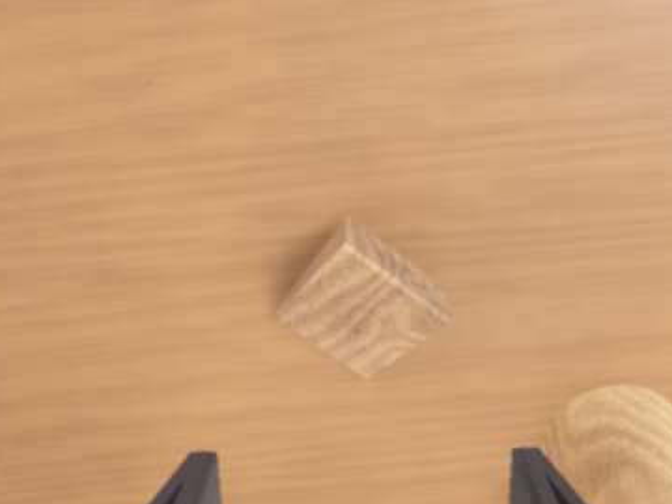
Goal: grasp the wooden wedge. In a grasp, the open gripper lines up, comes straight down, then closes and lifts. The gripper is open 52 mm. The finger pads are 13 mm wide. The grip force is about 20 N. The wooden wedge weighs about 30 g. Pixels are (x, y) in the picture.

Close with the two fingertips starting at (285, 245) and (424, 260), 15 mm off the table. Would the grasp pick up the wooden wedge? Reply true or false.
false
